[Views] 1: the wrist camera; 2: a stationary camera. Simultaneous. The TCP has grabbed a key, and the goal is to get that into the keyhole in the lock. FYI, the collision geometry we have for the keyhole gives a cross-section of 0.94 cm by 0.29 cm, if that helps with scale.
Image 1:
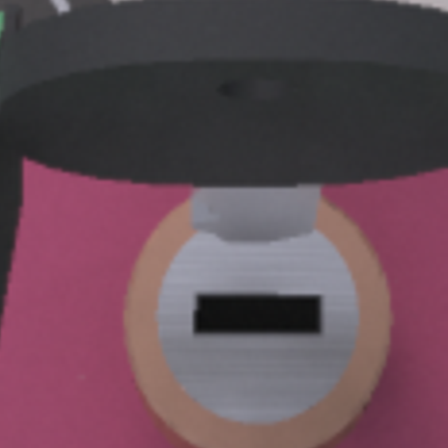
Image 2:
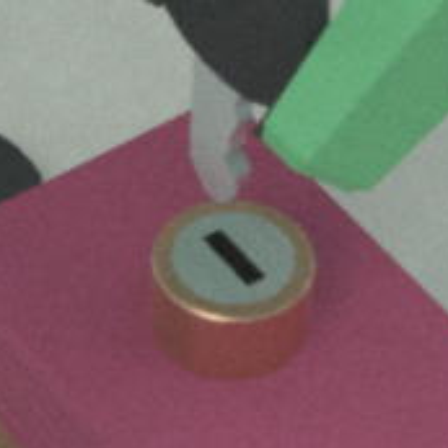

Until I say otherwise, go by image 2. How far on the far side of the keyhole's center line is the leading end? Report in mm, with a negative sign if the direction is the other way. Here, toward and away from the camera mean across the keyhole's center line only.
-3.0
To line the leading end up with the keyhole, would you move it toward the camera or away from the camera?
away
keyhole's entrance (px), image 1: (258, 314)
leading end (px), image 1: (247, 225)
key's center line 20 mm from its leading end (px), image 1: (250, 156)
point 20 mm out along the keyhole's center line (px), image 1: (262, 261)
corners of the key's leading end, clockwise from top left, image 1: (227, 208), (266, 208), (266, 242), (227, 243)
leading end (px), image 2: (220, 193)
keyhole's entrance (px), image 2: (233, 257)
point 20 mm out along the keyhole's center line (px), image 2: (241, 136)
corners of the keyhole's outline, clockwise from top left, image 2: (201, 238), (220, 228), (267, 277), (247, 287)
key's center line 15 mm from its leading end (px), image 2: (225, 96)
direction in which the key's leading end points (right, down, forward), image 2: [-0.06, 0.51, 0.86]
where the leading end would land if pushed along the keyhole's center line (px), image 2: (215, 275)
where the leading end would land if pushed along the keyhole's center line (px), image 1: (245, 264)
